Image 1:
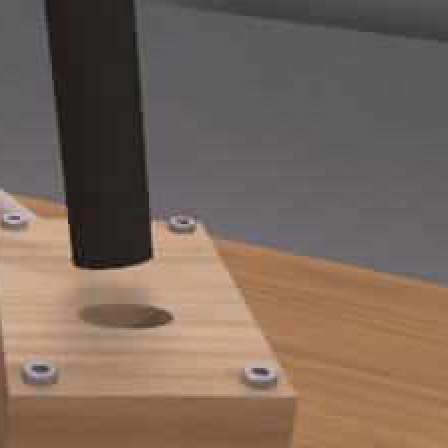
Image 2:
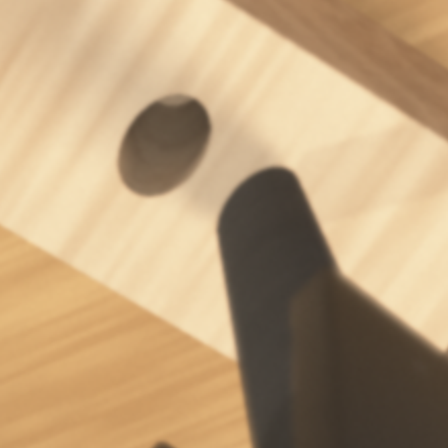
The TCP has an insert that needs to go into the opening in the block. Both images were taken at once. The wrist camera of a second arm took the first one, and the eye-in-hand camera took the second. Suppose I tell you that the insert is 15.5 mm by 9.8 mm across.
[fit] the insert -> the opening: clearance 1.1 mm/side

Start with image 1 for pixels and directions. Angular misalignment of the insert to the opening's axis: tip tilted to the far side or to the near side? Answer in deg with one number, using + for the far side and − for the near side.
1

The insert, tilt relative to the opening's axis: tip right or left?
right

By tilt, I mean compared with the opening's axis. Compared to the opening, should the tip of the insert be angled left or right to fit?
Left.

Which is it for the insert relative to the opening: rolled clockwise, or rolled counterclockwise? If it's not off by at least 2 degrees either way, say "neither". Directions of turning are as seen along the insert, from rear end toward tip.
clockwise

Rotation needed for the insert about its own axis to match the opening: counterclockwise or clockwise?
counterclockwise

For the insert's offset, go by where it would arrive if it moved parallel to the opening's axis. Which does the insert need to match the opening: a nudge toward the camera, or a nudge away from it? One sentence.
It needs a nudge toward the camera.

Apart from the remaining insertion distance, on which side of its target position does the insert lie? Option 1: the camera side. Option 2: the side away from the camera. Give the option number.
2
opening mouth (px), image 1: [125, 315]
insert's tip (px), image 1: [112, 259]
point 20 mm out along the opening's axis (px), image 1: [135, 211]
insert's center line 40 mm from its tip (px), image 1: [93, 49]
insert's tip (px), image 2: [258, 211]
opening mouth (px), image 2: [164, 146]
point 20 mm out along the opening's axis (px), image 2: [151, 198]
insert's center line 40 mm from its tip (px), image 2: [285, 301]
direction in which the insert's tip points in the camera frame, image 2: [-0.10, -0.19, 0.98]
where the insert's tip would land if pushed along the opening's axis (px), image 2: [259, 198]
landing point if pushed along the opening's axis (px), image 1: [110, 283]

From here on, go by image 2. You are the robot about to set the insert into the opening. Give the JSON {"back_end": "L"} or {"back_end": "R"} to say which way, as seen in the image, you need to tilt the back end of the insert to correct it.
{"back_end": "L"}

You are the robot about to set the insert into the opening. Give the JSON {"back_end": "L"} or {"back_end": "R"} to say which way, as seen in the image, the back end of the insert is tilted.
{"back_end": "R"}

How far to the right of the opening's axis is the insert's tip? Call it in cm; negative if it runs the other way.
1.50
